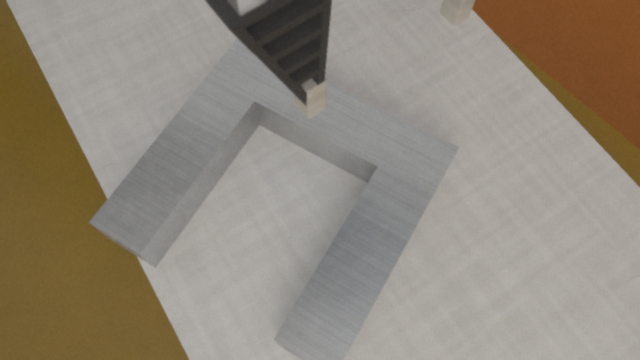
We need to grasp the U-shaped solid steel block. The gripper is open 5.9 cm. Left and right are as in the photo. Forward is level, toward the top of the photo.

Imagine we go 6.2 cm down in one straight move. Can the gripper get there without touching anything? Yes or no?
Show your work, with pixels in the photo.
Path of the gripper's tip: (385, 58) to (369, 137)
Height above the table: 10.0 cm to 3.8 cm
Nothing is in the way.
Answer: Yes
